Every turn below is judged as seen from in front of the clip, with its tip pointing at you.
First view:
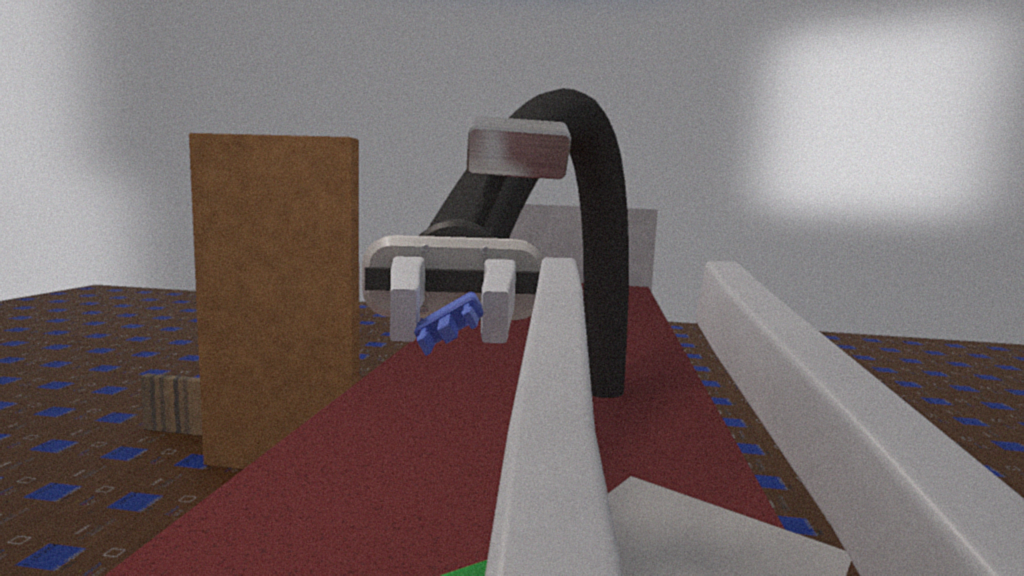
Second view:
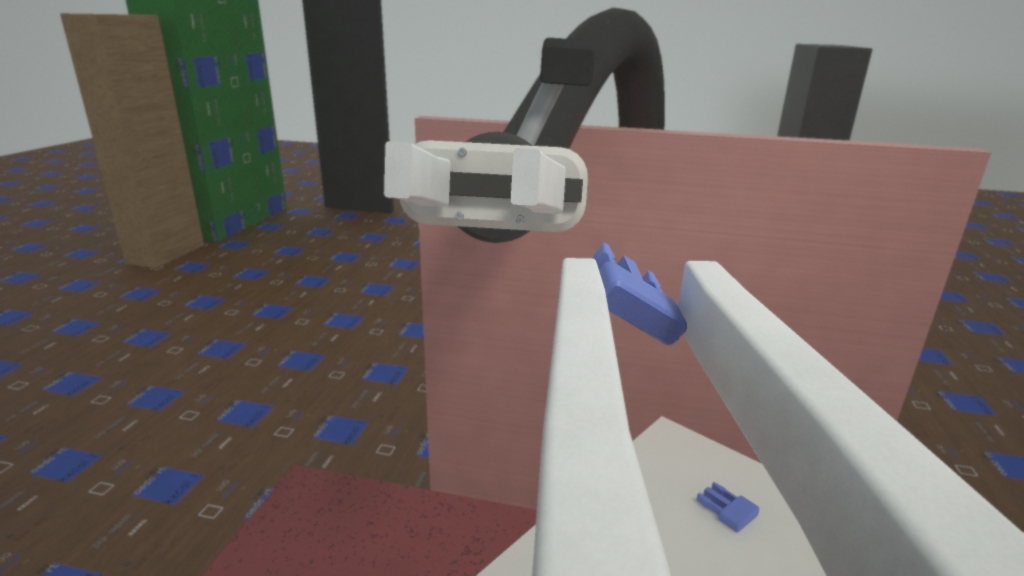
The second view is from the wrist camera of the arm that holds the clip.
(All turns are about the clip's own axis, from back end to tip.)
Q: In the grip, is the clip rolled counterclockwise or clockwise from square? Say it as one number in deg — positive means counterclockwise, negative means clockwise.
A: 32

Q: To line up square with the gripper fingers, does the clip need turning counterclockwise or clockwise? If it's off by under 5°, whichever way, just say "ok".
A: clockwise

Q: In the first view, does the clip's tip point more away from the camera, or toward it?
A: toward
